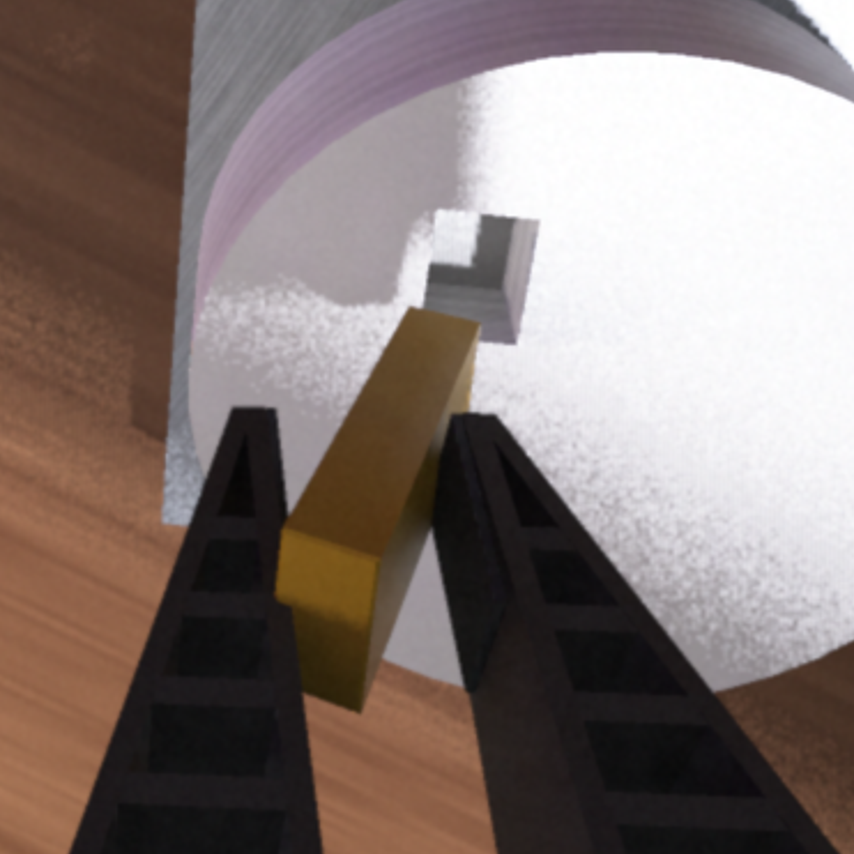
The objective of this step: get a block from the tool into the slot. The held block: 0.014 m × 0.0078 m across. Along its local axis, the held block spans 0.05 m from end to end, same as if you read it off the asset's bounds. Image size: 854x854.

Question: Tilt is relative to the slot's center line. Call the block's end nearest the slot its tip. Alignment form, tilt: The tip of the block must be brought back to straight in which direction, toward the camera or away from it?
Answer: The tip must be brought back 16° toward the camera.
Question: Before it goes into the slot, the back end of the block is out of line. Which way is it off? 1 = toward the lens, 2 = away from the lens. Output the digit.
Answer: 1
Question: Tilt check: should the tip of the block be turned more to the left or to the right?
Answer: left
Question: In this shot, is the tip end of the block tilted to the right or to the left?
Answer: It's tilted to the right.
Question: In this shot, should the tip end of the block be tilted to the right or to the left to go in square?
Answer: It should be tilted to the left.
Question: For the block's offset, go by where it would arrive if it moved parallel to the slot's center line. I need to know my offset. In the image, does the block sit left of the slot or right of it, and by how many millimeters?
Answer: Left of it, 6.6 mm
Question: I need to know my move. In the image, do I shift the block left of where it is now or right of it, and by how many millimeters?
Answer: Right of it, 6.6 mm
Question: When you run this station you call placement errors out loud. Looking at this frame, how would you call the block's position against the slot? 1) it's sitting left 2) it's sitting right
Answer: 1
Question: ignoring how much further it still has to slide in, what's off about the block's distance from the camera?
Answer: it's too far
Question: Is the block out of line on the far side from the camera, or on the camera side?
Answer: On the far side from the camera, 1.1 mm.
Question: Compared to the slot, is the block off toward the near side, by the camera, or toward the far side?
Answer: Toward the far side, 1.1 mm.
